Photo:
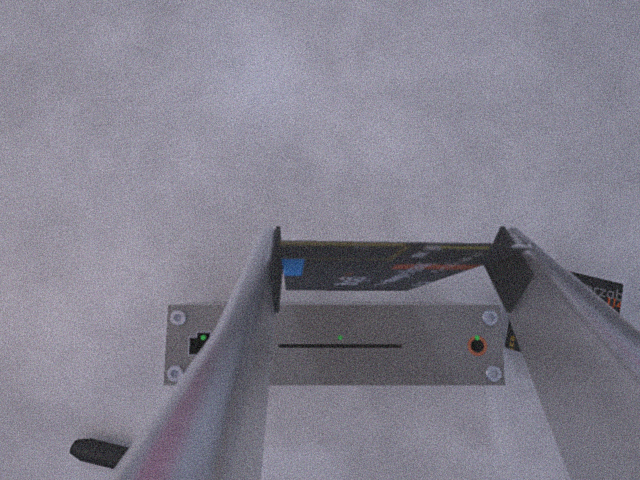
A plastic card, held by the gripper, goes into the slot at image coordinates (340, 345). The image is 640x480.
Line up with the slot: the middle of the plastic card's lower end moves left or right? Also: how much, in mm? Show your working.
Leading end at (346, 289), slot at (340, 345)
Gap along the axis ≈ 3.2 mm
Pushed straight in, it lands at (346, 289)
Its miss has a component of 6.6 px right
Scale that way ≈ 2.23 px/mm
Offset = 6.6 / 2.23 = 3.0 mm
So: 3.0 mm left
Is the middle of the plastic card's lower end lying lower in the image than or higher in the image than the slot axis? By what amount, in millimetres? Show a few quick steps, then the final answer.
Leading end at (346, 289), slot at (340, 345)
Gap along the axis ≈ 3.2 mm
Pushed straight in, it lands at (346, 289)
Its miss has a component of 56.0 px up in the image
Scale that way ≈ 2.27 px/mm
Offset = 56.0 / 2.27 = 24.7 mm
So: 24.7 mm higher
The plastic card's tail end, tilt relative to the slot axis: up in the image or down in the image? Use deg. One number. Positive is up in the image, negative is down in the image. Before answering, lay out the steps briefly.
Leading end at (346, 289)
50 mm back along its center line: (372, 271)
If it were straight, that would be at (361, 288)
The difference has a component of 16.8 px up in the image
At about 3.29 px/mm, that's 16.8 / 3.29 = 5.1 mm
Its tail end leans asin(5.1 / 50) = 6° that way, so its leading end points down in the image
So: 6
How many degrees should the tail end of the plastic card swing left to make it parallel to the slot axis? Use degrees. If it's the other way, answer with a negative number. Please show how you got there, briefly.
Leading end at (346, 289)
50 mm back along its center line: (372, 271)
If it were straight, that would be at (361, 288)
The difference has a component of 11.4 px right
At about 3.28 px/mm, that's 11.4 / 3.28 = 3.5 mm
Its tail end leans asin(3.5 / 50) = 4° that way, so its leading end points left
So: 4
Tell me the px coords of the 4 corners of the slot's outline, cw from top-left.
(280, 344), (400, 344), (400, 347), (280, 347)
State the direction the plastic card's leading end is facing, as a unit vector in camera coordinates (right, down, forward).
[-0.07, 0.23, 0.97]
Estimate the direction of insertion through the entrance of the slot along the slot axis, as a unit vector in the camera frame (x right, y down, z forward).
[0.00, 0.13, 0.99]
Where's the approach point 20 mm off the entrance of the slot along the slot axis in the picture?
(343, 353)
